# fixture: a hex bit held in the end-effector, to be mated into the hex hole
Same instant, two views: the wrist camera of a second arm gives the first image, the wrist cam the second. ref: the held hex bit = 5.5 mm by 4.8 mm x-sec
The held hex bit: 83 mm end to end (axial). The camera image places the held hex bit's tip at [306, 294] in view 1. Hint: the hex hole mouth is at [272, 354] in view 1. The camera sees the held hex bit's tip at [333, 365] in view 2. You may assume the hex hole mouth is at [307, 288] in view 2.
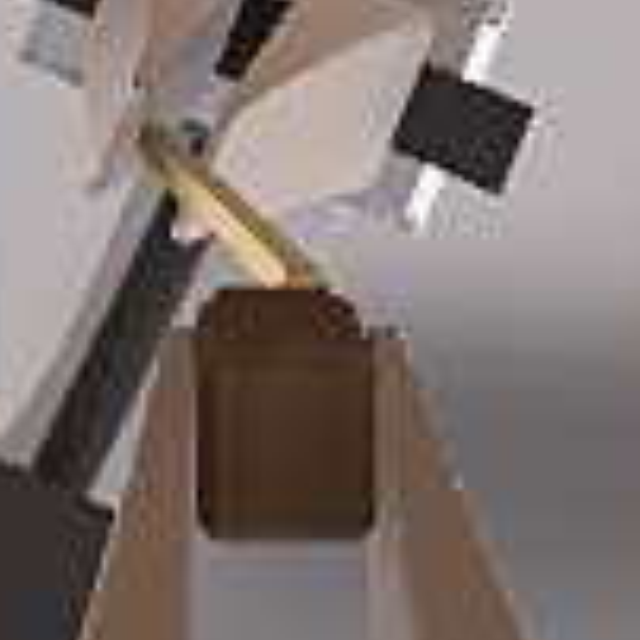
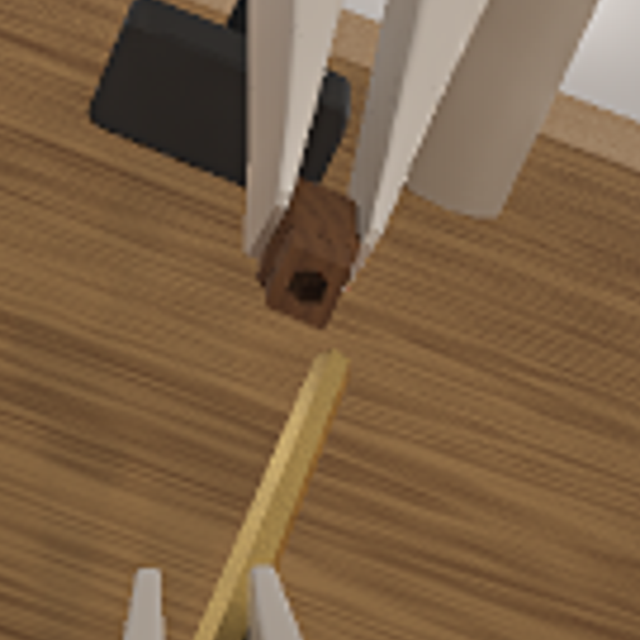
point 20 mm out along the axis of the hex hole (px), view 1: [264, 295]
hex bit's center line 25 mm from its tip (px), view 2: [299, 448]
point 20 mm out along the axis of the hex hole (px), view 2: [306, 352]
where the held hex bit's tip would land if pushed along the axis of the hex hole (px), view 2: [332, 297]
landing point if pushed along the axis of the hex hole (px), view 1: [320, 356]
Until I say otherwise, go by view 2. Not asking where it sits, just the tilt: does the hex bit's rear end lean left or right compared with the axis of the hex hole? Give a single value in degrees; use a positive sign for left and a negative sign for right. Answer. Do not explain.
10.0
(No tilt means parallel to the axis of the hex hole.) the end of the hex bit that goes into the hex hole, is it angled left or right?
right
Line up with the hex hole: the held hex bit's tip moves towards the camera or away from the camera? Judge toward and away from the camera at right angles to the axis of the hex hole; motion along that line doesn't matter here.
towards
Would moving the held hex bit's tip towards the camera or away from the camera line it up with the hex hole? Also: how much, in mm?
1.4 mm towards
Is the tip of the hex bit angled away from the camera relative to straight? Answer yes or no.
yes
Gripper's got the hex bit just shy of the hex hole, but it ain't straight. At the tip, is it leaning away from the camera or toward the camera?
Away
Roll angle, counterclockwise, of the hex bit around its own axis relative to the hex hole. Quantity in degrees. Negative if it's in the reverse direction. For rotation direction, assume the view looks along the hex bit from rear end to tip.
22.3
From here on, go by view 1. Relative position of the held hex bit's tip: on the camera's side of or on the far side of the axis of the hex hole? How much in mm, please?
0.9 mm to the far side
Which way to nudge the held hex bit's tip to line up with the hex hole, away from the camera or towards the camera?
towards
